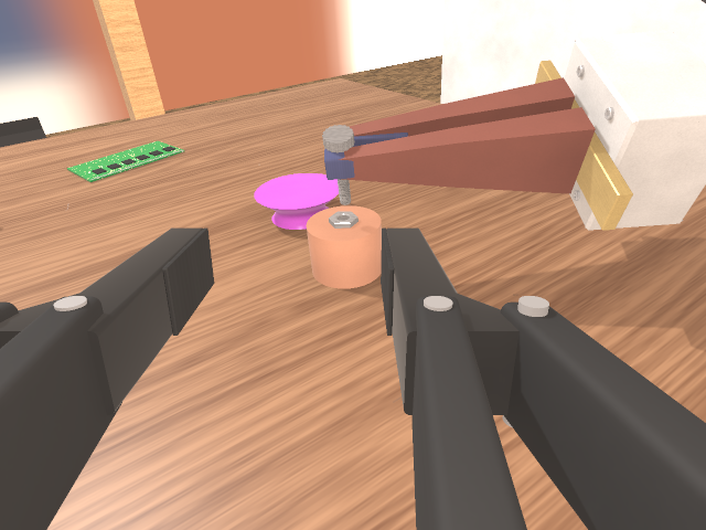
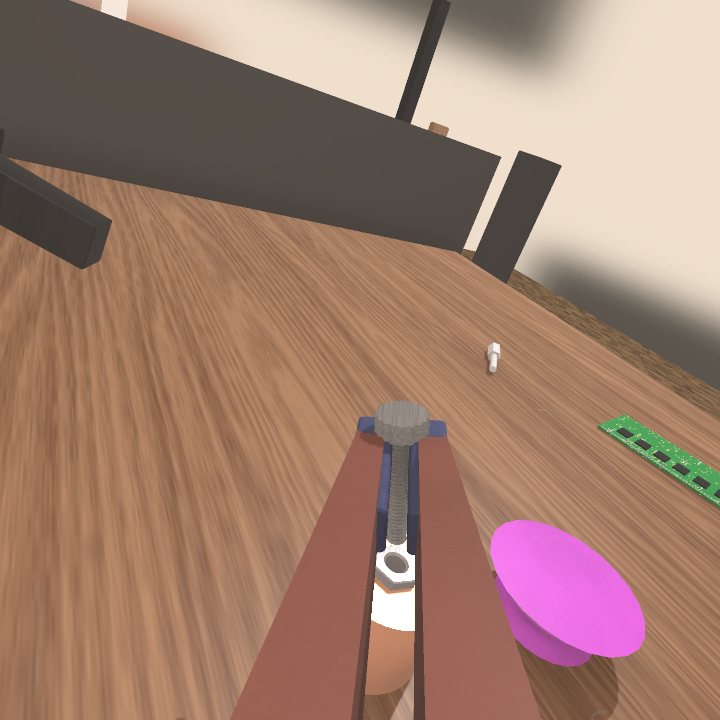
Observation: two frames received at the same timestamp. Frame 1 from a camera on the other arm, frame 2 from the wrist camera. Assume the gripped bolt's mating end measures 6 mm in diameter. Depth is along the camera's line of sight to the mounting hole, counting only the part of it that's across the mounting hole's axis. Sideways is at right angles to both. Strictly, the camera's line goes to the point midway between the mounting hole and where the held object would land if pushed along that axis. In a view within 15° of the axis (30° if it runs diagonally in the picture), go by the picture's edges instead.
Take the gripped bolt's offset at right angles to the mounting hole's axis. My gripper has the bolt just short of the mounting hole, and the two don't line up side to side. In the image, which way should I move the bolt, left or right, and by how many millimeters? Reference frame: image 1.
Left, 2 mm

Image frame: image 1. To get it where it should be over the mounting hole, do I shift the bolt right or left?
left

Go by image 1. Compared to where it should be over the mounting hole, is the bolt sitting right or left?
right

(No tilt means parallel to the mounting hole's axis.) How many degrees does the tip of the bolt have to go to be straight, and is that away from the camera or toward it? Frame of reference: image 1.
17.7°, toward the camera

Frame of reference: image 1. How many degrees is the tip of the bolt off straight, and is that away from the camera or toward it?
17.7°, away from the camera

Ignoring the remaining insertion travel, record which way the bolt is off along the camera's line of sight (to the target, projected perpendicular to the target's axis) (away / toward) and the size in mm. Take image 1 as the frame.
Toward, 4 mm

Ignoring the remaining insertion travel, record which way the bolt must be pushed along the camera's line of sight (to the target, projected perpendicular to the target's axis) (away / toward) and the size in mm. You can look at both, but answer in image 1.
Away, 4 mm

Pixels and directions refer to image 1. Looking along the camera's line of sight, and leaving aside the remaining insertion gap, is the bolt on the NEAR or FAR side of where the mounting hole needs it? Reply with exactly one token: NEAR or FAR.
NEAR
